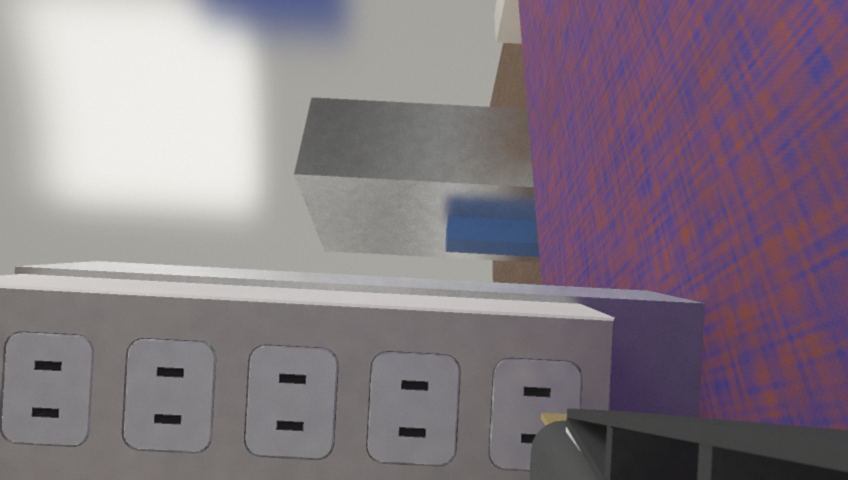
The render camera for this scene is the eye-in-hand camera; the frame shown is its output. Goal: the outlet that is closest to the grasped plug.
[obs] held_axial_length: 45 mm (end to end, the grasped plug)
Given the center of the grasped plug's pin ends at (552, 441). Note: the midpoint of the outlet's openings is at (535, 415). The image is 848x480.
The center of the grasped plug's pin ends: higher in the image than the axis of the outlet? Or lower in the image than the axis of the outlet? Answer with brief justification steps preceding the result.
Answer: Tip at (552, 441), outlet at (535, 415)
Gap along the axis ≈ 11.6 mm
Pushed straight in, it lands at (539, 422)
Its miss has a component of 6.9 px down in the image
Scale that way ≈ 3.7 px/mm
Offset = 6.9 / 3.7 = 1.9 mm
=> Lower
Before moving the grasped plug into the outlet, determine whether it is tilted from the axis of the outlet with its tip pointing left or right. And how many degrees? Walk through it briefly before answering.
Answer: Tip at (552, 441)
10 mm back along its center line: (565, 462)
If it were straight, that would be at (565, 462)
The difference has a component of 0.0 px left
At about 4.52 px/mm, that's 0.0 / 4.52 = 0.0 mm
Its back end leans asin(0.0 / 10) = 0° that way
=> 0°
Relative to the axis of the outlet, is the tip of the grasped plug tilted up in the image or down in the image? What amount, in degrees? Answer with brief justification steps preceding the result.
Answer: Tip at (552, 441)
10 mm back along its center line: (565, 462)
If it were straight, that would be at (565, 462)
The difference has a component of 0.1 px down in the image
At about 4.52 px/mm, that's 0.1 / 4.52 = 0.0 mm
Its back end leans asin(0.0 / 10) = 0° that way
=> 0°
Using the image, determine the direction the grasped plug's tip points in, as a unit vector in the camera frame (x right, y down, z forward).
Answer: [0.00, 0.00, 1.00]
